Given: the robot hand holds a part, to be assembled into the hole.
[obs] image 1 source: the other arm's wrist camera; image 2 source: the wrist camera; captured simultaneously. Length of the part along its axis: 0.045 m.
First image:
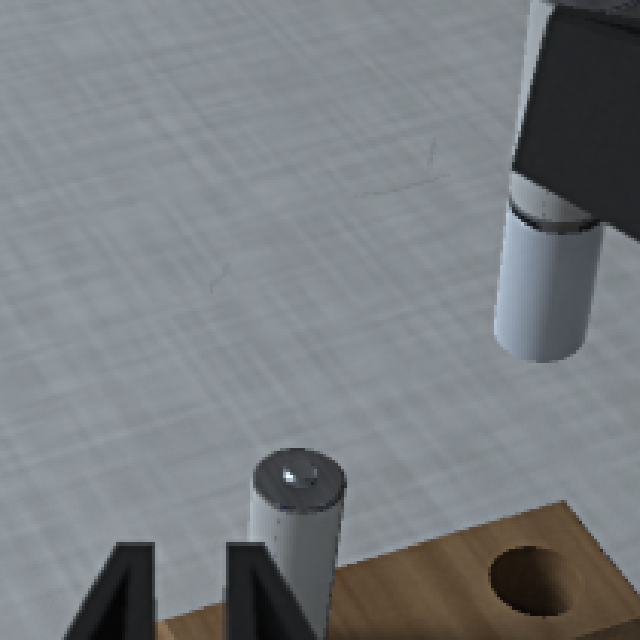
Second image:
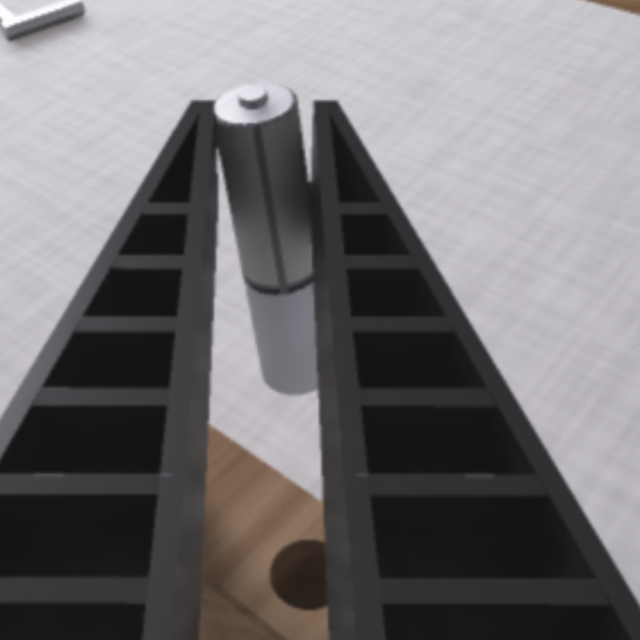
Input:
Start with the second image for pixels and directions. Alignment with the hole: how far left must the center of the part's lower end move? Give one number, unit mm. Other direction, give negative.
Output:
-0.3

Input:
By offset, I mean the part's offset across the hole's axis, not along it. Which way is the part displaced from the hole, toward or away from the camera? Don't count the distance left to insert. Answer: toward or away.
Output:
away

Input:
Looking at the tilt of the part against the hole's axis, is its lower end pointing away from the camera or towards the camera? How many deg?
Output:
Towards, 3°

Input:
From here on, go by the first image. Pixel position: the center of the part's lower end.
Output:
[539, 332]

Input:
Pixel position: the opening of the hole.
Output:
[536, 580]

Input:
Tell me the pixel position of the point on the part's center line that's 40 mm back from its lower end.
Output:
[585, 19]

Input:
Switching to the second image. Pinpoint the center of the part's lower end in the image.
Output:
[298, 370]

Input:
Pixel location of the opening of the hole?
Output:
[308, 573]

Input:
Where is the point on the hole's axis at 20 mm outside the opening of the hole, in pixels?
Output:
[305, 494]

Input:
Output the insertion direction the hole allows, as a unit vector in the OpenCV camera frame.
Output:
[0.05, 0.81, 0.58]

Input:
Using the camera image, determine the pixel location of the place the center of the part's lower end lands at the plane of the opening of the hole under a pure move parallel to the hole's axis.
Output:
[305, 535]

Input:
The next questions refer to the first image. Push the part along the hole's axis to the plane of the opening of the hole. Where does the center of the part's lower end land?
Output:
[485, 564]
